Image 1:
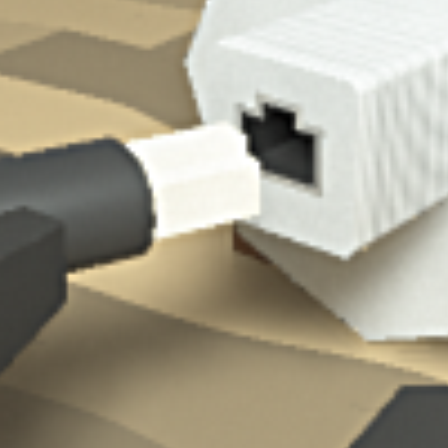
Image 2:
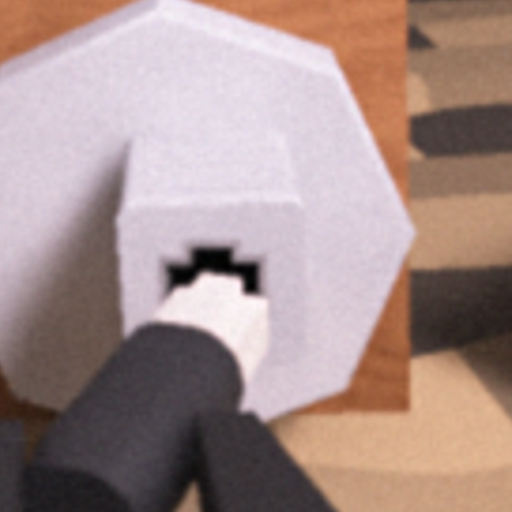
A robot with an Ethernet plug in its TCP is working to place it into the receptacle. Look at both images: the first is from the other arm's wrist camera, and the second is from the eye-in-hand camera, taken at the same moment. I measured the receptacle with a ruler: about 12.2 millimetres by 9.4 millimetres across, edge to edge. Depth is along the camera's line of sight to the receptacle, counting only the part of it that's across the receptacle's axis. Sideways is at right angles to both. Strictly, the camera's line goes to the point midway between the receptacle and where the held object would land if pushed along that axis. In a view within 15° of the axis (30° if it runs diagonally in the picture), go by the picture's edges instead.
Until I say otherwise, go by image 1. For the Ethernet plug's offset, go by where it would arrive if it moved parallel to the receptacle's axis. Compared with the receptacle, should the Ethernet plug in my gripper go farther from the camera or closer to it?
It should go farther from the camera.
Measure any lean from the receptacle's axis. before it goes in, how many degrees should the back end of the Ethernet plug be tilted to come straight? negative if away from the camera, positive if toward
+17.1°
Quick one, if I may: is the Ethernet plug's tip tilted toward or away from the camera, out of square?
Toward
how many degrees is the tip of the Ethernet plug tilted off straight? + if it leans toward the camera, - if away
+17.1°
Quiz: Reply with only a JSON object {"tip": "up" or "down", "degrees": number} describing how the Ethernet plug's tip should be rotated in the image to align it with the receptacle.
{"tip": "up", "degrees": 10.6}
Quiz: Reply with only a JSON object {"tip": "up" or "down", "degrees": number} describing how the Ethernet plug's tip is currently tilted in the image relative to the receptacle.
{"tip": "down", "degrees": 10.6}
